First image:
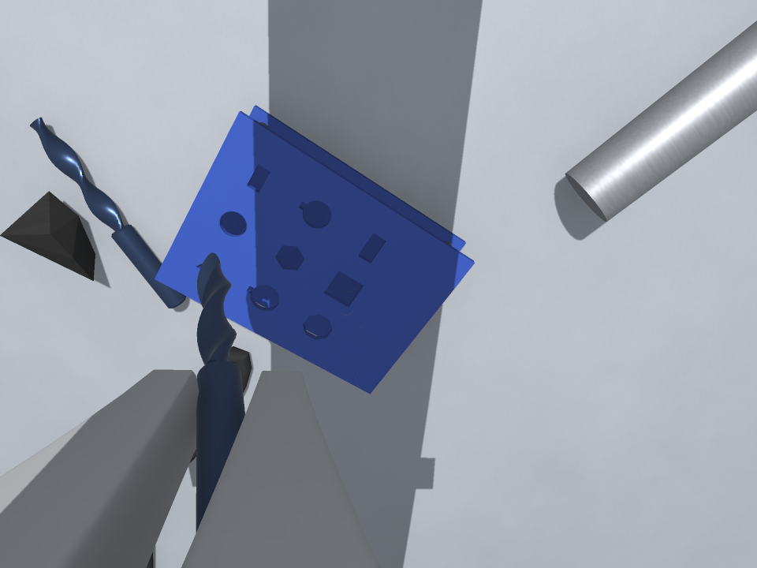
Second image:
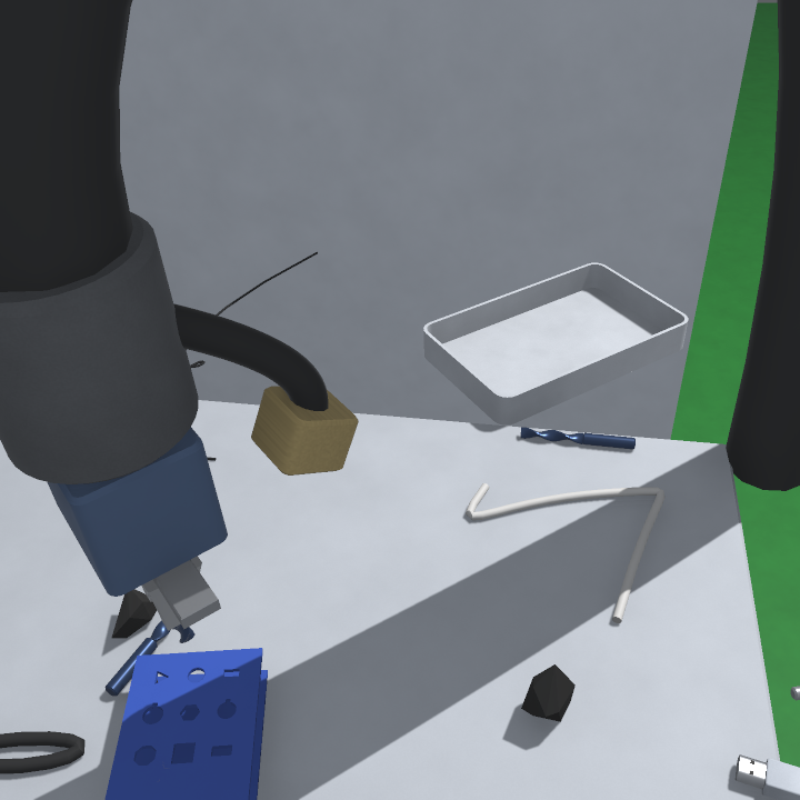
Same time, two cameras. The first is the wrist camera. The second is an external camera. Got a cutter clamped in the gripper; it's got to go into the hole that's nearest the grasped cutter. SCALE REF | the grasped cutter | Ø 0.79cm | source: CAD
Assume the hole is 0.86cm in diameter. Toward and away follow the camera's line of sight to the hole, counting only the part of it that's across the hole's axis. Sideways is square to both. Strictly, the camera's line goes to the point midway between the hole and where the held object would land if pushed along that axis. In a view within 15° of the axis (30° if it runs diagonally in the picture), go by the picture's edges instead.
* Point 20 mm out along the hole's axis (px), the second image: (188, 650)
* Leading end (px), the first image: (213, 266)
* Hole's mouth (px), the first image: (233, 224)
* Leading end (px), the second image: (187, 637)
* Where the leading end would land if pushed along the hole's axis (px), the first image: (247, 223)
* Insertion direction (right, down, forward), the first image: [0.01, -0.42, 0.91]
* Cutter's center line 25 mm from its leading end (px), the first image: (216, 322)
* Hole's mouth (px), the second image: (195, 675)

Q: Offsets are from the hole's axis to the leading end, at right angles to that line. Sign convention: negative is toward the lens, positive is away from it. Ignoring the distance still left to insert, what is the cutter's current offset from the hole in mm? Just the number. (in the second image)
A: -4.5

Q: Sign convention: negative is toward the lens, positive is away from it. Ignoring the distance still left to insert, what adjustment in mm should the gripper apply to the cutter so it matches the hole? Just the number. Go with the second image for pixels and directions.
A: 4.5

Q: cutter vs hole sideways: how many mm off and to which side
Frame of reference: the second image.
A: 1.3 mm, right

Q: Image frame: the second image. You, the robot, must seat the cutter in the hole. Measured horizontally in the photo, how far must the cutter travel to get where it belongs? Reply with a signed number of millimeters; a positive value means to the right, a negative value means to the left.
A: -1.3 mm
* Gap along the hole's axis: 35.0 mm

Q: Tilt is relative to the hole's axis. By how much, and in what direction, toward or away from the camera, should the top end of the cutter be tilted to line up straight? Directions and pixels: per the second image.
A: 19° away from the camera

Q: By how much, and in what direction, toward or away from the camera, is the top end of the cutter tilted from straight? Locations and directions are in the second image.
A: 19° toward the camera
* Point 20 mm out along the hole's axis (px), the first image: (213, 246)
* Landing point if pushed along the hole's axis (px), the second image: (200, 681)
